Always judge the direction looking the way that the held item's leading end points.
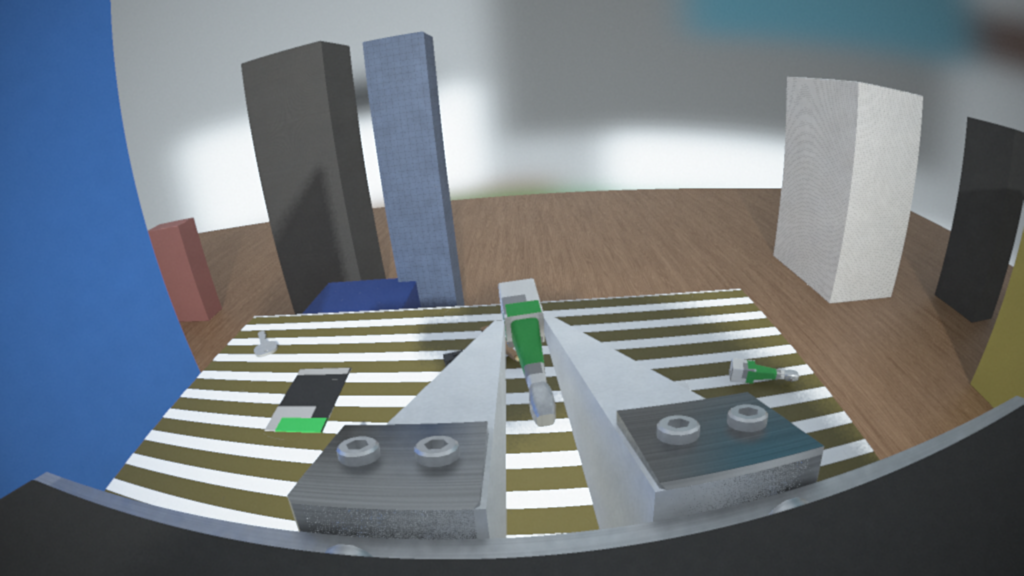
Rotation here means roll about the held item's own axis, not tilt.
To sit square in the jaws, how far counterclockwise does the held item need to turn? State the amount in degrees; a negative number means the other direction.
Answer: -1
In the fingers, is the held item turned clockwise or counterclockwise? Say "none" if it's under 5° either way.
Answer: none
